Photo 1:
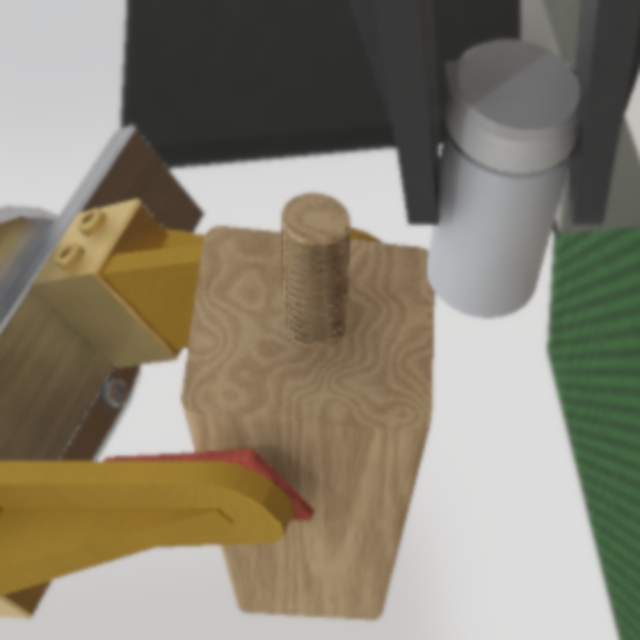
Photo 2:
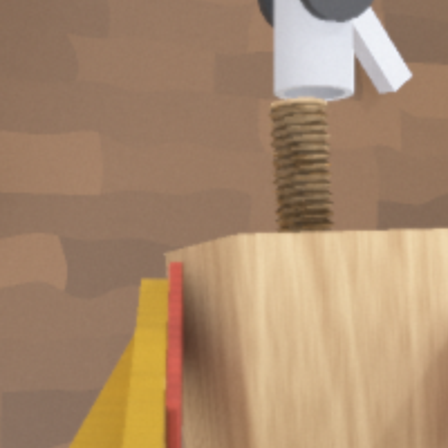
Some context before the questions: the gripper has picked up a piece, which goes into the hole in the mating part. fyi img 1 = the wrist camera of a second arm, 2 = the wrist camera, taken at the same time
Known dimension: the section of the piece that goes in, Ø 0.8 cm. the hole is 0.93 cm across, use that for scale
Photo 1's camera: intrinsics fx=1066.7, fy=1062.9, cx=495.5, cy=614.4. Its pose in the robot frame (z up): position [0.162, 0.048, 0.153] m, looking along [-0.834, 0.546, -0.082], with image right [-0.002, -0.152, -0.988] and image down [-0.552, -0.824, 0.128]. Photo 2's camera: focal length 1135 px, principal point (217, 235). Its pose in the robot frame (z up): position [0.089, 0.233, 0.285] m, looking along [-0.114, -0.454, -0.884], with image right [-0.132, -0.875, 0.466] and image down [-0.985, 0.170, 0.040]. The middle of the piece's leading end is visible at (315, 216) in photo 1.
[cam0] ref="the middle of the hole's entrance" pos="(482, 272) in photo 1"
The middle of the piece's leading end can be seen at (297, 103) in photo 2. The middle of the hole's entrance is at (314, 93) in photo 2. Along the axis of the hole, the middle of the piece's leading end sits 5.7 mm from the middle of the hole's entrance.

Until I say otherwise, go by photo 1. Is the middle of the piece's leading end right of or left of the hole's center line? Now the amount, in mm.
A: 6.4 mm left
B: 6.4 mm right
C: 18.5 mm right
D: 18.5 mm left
D

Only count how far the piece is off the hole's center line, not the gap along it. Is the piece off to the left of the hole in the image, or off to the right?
It's off to the left.

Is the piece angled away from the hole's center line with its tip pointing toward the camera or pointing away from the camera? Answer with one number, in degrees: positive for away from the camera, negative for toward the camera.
3

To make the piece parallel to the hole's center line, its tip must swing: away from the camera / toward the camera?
Toward

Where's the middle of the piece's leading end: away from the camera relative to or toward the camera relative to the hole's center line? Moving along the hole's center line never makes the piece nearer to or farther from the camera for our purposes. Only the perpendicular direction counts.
Away

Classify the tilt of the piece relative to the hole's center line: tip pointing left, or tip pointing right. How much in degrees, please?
Right, 1°

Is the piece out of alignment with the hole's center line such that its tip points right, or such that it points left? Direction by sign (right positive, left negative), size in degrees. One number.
1
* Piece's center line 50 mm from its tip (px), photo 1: (315, 462)
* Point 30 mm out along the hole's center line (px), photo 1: (452, 425)
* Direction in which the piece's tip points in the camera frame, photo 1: [0.15, -0.43, -0.89]
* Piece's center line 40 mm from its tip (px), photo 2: (315, 410)
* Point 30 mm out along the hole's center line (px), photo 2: (315, 293)
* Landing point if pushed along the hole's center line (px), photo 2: (297, 60)
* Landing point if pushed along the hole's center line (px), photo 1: (315, 178)
